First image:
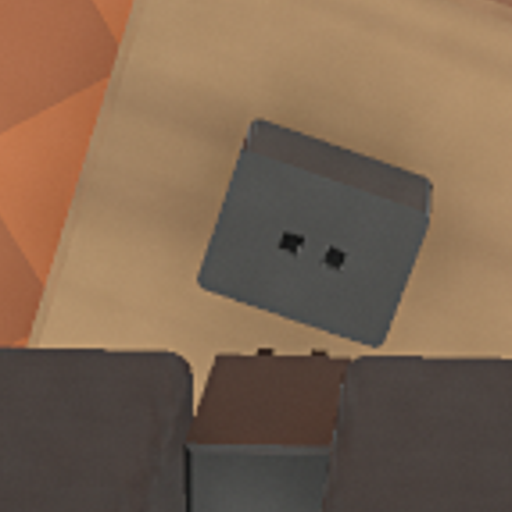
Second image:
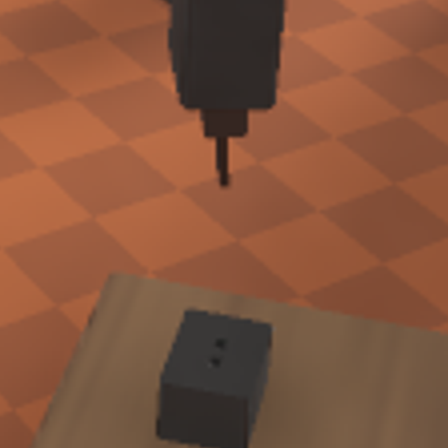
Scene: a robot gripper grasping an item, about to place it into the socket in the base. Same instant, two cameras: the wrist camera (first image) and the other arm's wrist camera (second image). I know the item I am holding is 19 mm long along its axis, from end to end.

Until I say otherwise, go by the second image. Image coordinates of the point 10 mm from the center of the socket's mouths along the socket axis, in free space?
(226, 262)
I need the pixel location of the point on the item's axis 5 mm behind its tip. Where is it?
(221, 125)
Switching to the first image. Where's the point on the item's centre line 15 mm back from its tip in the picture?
(267, 457)
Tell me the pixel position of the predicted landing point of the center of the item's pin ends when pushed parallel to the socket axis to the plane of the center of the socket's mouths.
(319, 234)
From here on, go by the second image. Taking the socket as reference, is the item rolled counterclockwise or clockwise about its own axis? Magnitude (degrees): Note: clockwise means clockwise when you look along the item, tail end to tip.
Counterclockwise, 19 degrees
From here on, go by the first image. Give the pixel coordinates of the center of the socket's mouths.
(312, 251)
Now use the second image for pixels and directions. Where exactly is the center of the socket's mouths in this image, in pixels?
(218, 352)
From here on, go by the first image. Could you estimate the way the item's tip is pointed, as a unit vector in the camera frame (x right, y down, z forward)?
[0.04, -0.35, 0.94]
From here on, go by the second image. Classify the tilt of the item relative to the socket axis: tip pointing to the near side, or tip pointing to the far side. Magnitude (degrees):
0 degrees
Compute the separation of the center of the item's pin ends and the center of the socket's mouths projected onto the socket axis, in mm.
18.7 mm
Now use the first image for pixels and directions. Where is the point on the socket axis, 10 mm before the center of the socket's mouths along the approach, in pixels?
(298, 313)
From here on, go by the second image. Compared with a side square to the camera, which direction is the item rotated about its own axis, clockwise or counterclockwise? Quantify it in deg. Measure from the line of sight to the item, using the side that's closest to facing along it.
Hard to tell from this view: somewhere between 18 degrees clockwise and 22 degrees counterclockwise. I'd look again from closer, or from another side.
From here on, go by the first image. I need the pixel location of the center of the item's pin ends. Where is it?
(293, 356)
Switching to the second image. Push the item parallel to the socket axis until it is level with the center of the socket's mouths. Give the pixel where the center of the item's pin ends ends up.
(207, 349)
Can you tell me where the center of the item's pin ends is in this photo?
(222, 176)
